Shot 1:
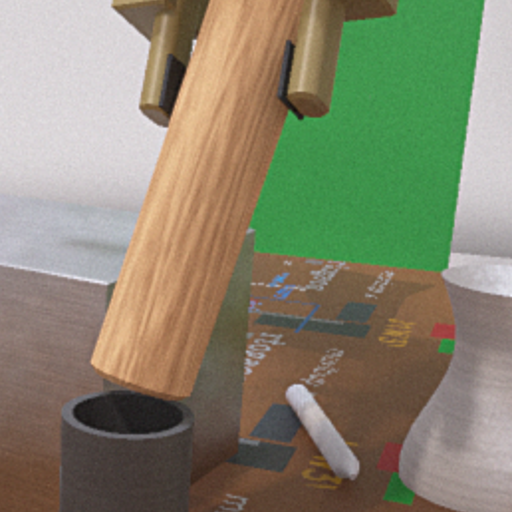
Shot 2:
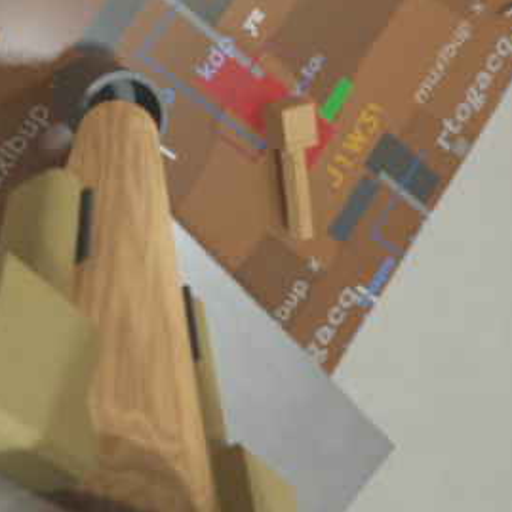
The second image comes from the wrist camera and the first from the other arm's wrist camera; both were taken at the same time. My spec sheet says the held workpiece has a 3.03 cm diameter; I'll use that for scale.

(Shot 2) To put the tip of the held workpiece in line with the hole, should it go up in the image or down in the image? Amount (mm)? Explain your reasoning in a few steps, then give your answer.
Tip at (117, 137), hole at (123, 119)
Gap along the axis ≈ 6.5 mm
Pushed straight in, it lands at (113, 133)
Its miss has a component of 13.5 px down in the image
Scale that way ≈ 2.51 px/mm
Offset = 13.5 / 2.51 = 5.4 mm
Answer: Up, 5.4 mm
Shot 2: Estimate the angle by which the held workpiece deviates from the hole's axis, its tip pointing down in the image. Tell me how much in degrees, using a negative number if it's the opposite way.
-5
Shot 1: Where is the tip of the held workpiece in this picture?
(138, 384)
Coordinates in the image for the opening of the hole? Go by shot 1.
(127, 413)
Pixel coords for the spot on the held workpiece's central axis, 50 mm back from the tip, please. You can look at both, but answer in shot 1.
(194, 218)
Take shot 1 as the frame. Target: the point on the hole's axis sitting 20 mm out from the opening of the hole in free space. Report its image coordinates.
(130, 346)
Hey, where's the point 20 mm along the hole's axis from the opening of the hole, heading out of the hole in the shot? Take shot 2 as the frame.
(140, 131)
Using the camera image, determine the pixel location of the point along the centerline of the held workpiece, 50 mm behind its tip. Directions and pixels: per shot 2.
(112, 201)
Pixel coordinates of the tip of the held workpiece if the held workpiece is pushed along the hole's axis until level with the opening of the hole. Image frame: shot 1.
(137, 405)
